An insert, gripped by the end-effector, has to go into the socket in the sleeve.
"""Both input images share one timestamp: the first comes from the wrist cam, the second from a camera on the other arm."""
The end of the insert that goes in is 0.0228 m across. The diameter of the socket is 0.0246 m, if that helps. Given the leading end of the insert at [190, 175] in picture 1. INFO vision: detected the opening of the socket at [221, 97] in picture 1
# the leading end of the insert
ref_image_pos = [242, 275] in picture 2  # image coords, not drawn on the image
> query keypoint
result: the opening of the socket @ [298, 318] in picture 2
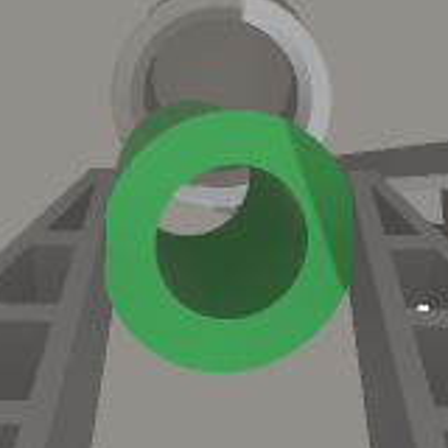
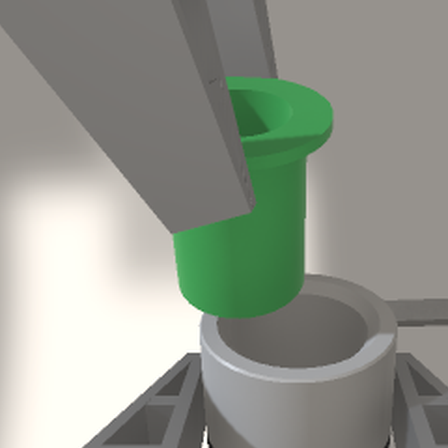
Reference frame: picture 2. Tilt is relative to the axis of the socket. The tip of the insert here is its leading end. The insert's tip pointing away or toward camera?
away

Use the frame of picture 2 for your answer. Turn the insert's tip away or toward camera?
toward

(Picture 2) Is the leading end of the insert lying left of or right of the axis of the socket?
Left

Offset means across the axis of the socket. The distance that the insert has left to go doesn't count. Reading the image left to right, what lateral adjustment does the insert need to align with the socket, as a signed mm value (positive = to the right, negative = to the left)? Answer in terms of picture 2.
+9.9 mm

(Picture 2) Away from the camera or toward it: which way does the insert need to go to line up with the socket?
toward

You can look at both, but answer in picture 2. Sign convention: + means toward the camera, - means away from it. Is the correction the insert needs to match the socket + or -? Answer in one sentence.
The correction is +.

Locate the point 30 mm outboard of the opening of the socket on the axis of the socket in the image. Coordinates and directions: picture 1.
[219, 143]

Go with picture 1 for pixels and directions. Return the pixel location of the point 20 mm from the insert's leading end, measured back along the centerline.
[214, 212]

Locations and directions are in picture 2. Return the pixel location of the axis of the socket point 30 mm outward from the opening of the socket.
[297, 155]

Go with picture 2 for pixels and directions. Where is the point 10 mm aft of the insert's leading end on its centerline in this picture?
[239, 229]

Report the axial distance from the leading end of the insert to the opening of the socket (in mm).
5.6

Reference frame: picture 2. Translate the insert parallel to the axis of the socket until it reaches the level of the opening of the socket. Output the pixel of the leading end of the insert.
[243, 302]

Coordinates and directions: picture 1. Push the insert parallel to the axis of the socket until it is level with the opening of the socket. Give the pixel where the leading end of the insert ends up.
[192, 165]
